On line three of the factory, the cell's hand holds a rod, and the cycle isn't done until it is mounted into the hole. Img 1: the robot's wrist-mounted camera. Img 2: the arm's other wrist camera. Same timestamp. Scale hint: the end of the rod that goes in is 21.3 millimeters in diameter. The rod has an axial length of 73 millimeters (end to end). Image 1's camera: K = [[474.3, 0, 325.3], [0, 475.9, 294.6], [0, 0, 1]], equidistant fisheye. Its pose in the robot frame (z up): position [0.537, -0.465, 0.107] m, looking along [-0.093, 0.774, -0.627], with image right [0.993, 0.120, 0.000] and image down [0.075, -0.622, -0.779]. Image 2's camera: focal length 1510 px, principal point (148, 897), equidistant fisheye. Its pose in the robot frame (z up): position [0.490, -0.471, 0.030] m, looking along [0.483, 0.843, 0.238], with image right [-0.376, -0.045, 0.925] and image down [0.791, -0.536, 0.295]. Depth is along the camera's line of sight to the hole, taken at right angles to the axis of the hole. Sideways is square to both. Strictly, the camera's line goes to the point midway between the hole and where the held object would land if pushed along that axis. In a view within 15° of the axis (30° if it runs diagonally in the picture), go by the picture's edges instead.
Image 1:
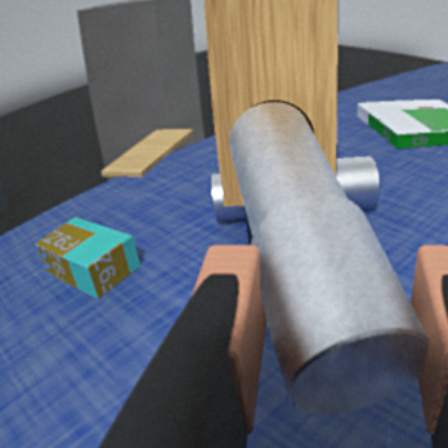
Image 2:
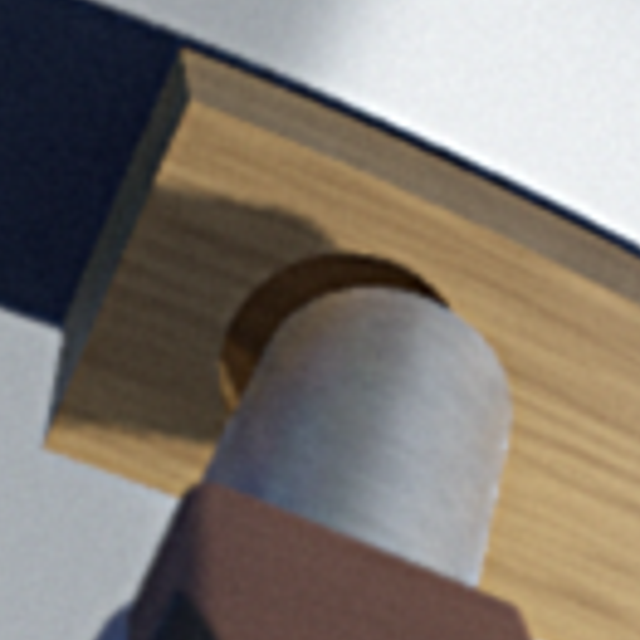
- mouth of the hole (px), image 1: (275, 137)
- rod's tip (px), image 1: (269, 138)
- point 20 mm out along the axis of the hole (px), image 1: (267, 165)
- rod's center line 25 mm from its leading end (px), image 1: (291, 194)
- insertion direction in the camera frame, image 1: [0.00, -0.63, 0.78]
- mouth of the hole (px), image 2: (344, 371)
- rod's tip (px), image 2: (384, 403)
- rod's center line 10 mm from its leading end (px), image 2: (361, 466)
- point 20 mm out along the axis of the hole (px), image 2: (374, 457)
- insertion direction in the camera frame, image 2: [0.00, -0.63, 0.78]
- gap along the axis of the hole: 0.0073 m
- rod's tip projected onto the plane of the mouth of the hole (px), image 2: (372, 375)
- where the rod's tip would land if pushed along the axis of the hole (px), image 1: (272, 129)
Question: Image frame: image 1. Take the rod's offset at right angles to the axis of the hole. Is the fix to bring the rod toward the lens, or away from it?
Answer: Away from the lens, 2.0 mm.
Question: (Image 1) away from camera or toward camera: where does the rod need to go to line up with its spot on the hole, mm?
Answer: away from camera, 2.0 mm
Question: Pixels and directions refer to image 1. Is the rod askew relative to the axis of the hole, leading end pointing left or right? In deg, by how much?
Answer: 19.2° left
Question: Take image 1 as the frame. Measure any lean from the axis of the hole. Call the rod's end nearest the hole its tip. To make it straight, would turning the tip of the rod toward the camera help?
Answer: No
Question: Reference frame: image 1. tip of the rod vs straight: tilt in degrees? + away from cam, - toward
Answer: -6.2°
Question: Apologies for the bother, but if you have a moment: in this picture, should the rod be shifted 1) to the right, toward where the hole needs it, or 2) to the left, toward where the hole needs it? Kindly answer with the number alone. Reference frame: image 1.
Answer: 1
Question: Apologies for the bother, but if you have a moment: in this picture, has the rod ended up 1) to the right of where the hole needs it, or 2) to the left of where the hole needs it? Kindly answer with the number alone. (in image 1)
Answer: 2
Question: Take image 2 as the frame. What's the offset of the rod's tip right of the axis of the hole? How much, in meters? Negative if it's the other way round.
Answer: 0.0022
